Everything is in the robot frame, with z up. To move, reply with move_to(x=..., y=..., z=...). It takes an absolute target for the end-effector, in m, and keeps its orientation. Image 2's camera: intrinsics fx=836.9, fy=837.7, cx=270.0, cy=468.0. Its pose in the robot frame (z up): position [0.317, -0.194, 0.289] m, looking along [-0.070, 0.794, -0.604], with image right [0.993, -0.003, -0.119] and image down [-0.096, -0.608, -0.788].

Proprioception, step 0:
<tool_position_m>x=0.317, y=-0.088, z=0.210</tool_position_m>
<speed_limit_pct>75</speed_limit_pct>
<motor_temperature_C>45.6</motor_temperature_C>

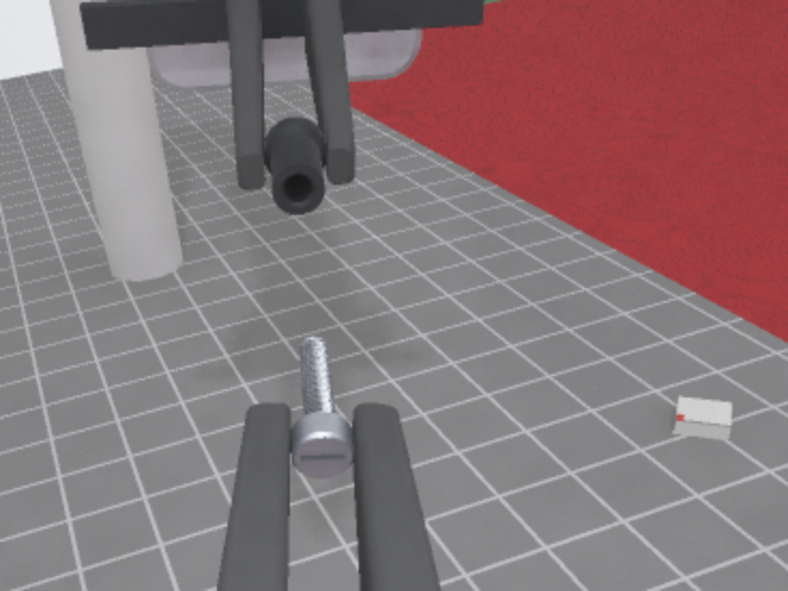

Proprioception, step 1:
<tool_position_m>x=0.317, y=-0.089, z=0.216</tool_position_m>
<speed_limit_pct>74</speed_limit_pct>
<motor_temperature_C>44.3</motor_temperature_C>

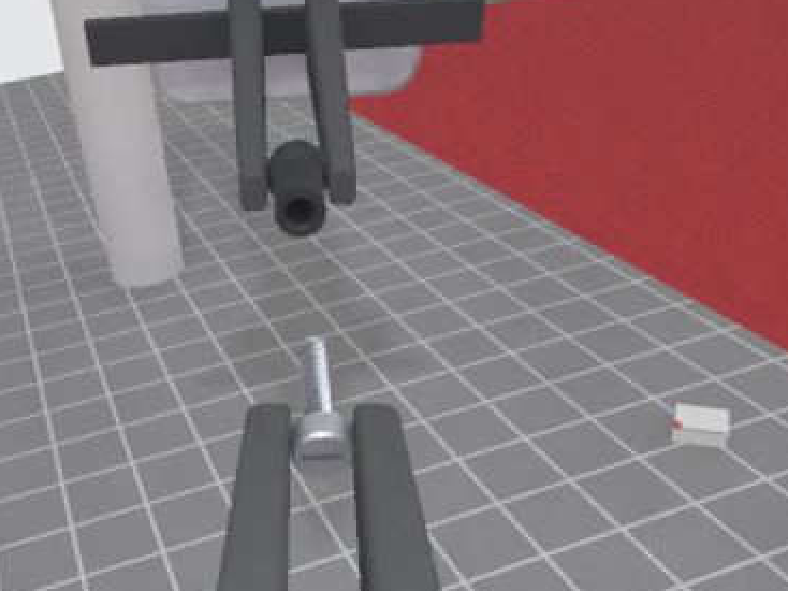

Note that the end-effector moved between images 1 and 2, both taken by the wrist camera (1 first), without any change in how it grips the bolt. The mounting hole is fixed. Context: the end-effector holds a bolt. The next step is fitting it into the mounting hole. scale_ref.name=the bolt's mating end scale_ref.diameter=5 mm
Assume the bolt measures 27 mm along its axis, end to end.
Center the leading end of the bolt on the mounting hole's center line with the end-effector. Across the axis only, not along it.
move_to(x=0.317, y=-0.089, z=0.213)
